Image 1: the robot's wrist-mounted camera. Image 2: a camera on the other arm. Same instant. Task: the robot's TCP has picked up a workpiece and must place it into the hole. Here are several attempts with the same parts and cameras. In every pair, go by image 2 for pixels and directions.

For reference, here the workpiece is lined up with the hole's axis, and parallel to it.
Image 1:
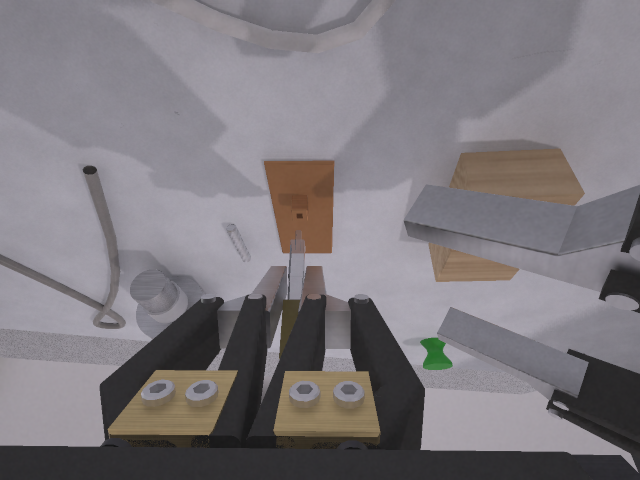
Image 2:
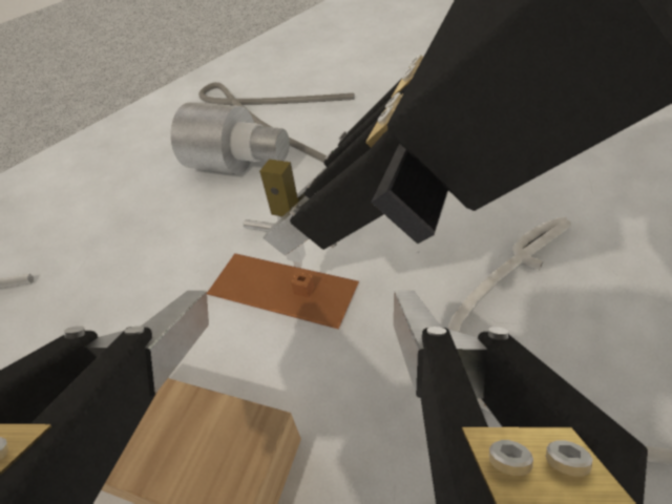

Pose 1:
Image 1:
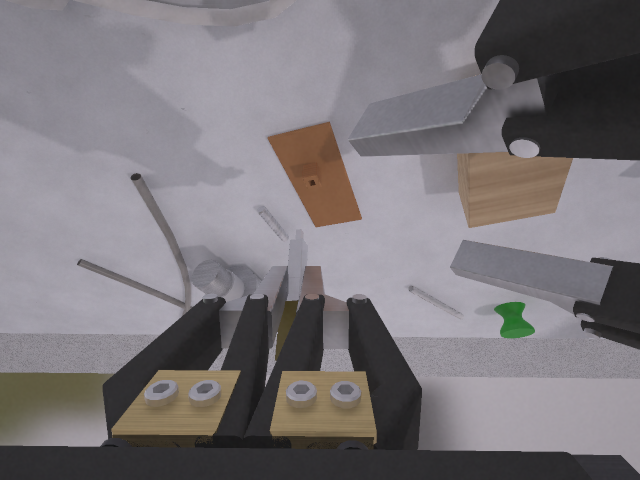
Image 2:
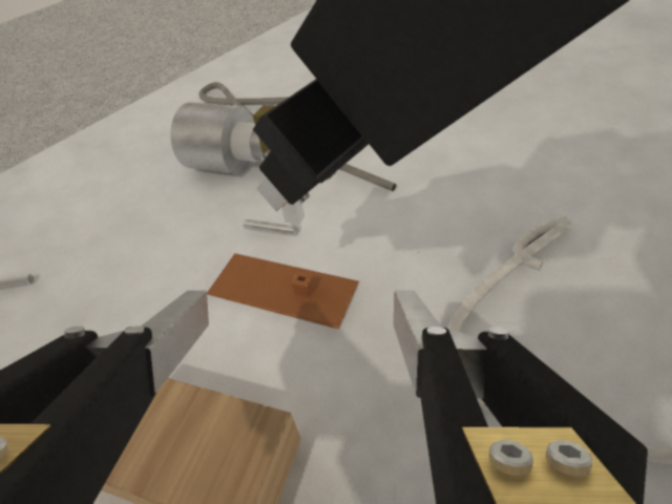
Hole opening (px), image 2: (301, 278)
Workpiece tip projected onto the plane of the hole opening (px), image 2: (306, 271)
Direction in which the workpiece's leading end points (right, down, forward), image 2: [0.13, 0.71, 0.69]

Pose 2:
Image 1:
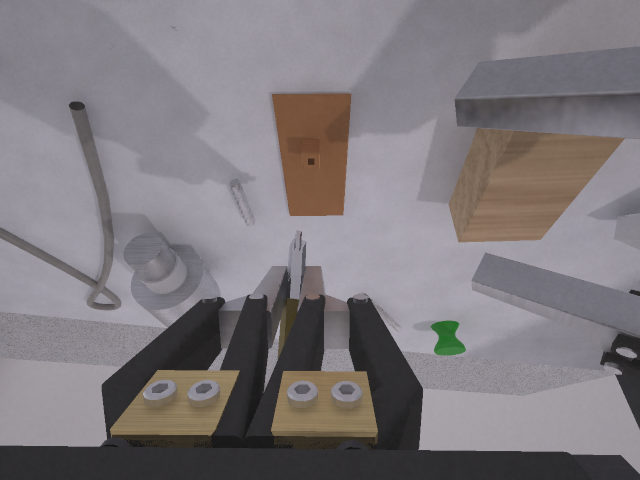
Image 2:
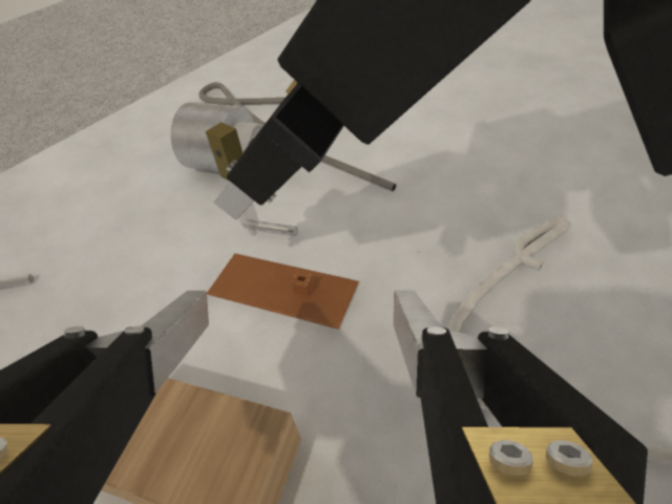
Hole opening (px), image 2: (301, 278)
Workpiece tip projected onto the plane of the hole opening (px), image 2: (261, 259)
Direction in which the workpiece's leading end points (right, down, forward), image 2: [0.10, 0.68, 0.72]

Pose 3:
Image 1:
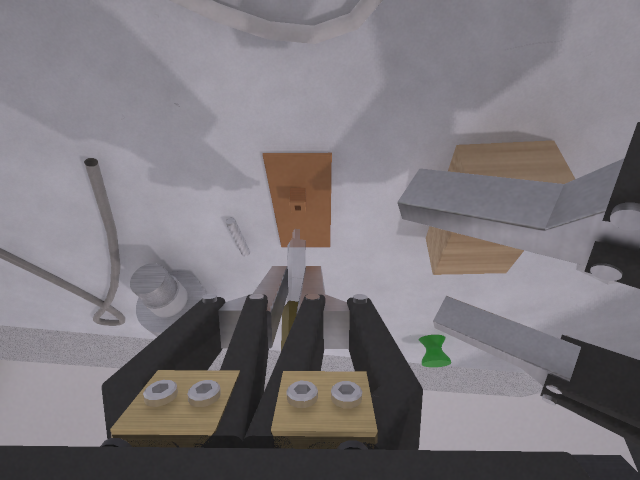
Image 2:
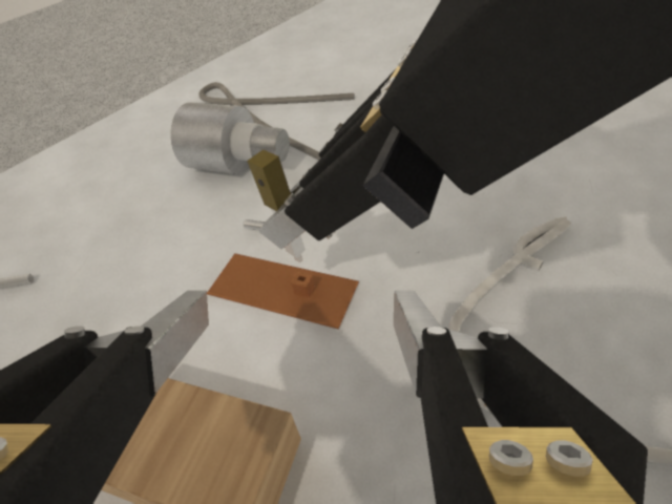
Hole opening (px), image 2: (301, 278)
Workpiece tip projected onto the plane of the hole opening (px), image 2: (303, 279)
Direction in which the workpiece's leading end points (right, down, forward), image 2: [0.19, 0.67, 0.71]

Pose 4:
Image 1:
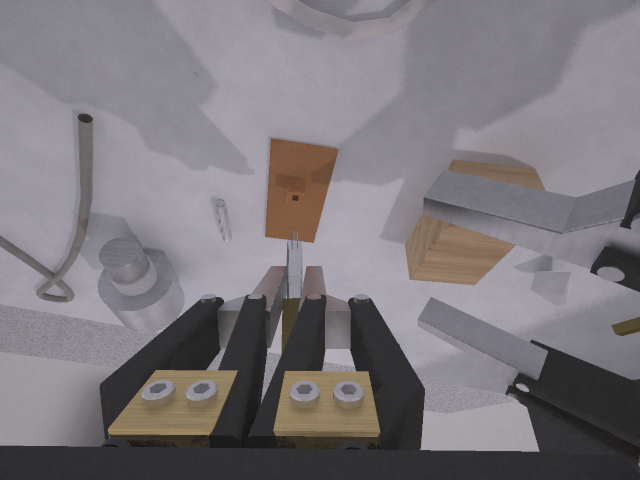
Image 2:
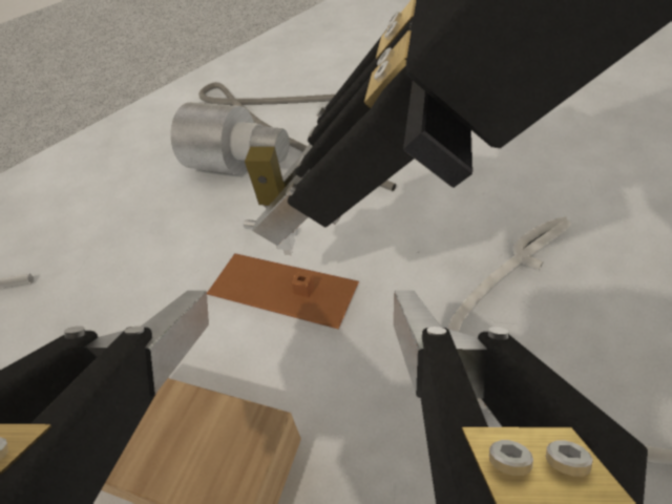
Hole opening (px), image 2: (301, 278)
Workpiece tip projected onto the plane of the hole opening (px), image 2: (295, 279)
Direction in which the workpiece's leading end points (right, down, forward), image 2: [0.11, 0.63, 0.77]

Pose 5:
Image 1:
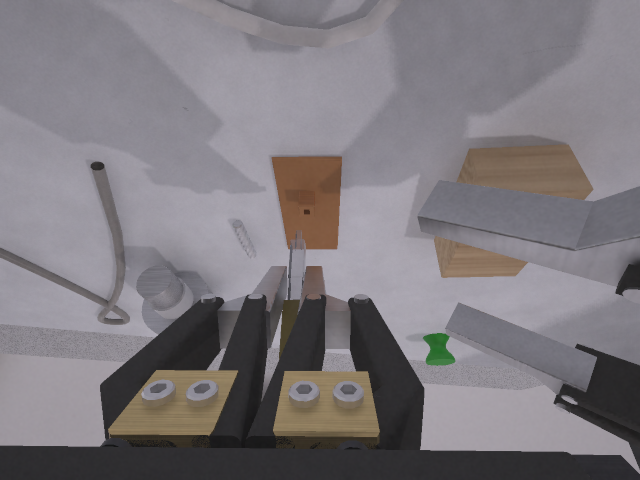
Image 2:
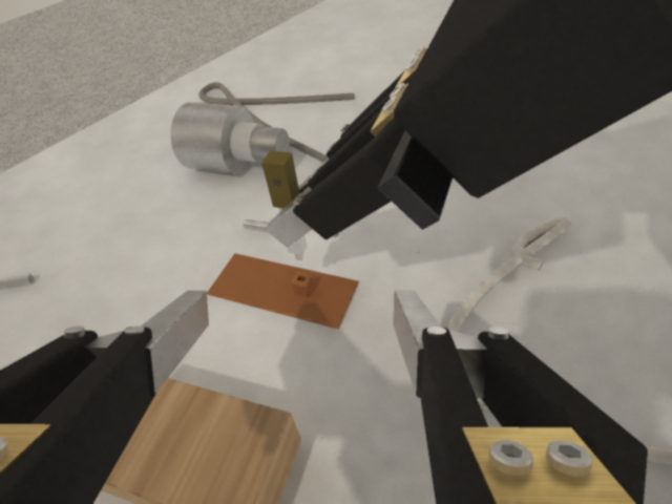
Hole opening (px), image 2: (301, 278)
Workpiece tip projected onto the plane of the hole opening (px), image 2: (303, 273)
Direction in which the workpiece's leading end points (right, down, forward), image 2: [0.11, 0.68, 0.72]
